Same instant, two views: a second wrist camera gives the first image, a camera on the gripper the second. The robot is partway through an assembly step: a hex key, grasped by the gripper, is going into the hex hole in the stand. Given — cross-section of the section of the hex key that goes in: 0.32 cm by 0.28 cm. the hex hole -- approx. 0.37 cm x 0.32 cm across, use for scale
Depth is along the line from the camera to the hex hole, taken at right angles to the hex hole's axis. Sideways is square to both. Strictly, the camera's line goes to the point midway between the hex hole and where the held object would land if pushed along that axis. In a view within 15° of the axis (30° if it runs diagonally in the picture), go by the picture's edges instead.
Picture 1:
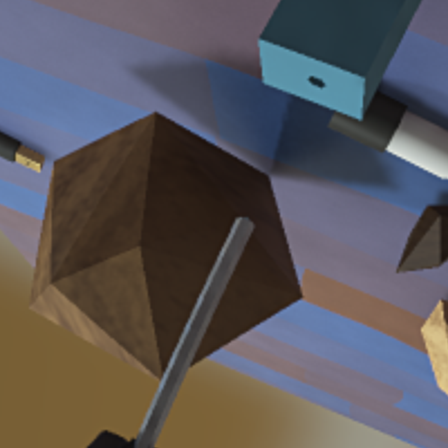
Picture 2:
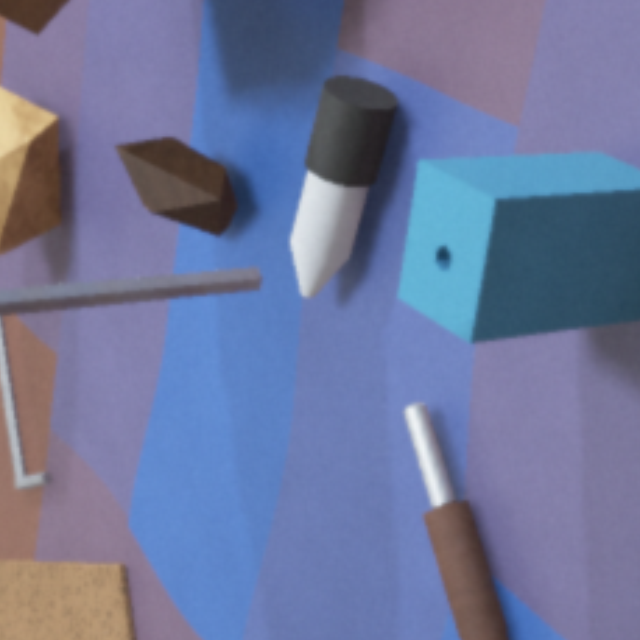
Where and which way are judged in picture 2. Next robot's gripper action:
Twist the hex key 7 degrees counterclockwise, as seen from its rear end. Shift the hex key 0.6 mm away from the camera. Then guide it straight in.
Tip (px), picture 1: (246, 220)
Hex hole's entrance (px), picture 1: (316, 82)
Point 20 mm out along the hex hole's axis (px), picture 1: (268, 178)
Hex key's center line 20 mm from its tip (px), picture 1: (195, 329)
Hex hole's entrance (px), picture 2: (443, 258)
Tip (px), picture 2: (256, 278)
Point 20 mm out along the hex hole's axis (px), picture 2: (314, 270)
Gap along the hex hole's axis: 28.7 mm
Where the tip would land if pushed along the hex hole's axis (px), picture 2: (446, 260)
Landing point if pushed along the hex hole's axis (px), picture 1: (317, 80)
